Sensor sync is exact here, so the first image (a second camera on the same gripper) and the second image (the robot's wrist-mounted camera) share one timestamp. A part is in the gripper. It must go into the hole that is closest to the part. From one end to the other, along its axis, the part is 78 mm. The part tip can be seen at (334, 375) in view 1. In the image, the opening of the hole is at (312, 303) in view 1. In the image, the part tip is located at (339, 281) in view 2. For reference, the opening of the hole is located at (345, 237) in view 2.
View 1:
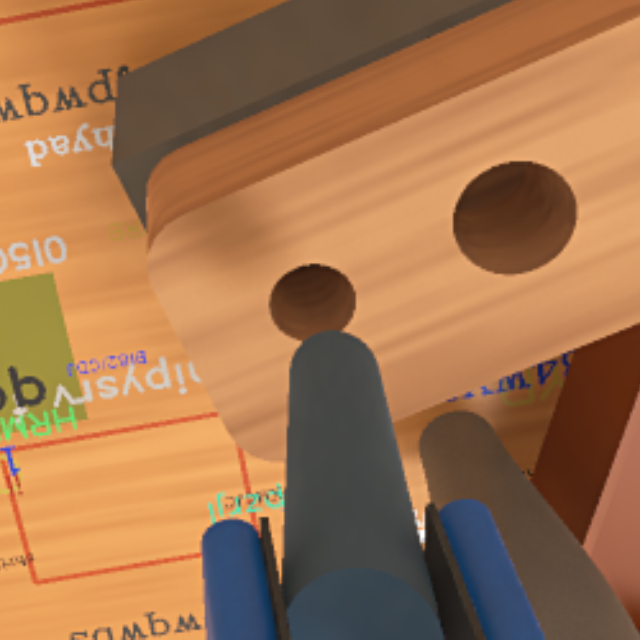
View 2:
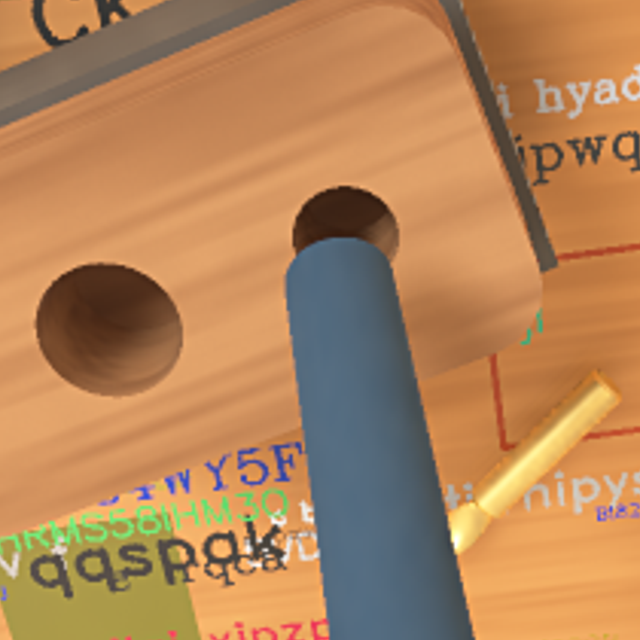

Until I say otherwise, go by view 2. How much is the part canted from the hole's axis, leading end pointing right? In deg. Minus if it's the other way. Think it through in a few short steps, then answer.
Leading end at (339, 281)
50 mm back along its center line: (395, 604)
If it were straight, that would be at (324, 483)
The difference has a component of 80.9 px right
At about 10.78 px/mm, that's 80.9 / 10.78 = 7.5 mm
Its tail end leans asin(7.5 / 50) = 9° that way, so its leading end points left
=> -9
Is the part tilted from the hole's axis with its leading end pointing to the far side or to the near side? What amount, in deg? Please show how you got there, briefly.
If it were straight, the part would be seen about 21° from end-on
It's seen about 39° from end-on
Its tail end leans 39 - 21 = 18° to the far side, so its leading end points to the near side
=> Near side, 18 deg
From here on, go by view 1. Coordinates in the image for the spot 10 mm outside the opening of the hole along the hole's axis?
(322, 335)
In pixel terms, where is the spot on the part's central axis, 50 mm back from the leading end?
(347, 509)
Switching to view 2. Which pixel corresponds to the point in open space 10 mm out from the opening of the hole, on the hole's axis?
(344, 263)
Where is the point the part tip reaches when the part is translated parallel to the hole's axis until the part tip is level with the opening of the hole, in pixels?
(342, 230)
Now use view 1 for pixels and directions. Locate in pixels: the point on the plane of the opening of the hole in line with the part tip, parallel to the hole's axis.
(315, 309)
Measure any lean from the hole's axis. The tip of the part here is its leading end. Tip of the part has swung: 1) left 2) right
2
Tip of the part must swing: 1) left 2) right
1
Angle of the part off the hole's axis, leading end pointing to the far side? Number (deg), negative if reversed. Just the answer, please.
19
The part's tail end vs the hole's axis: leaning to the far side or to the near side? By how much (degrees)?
Near side, 19 deg
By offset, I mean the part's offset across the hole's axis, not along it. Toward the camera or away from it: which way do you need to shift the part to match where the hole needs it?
Toward
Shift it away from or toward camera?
Toward
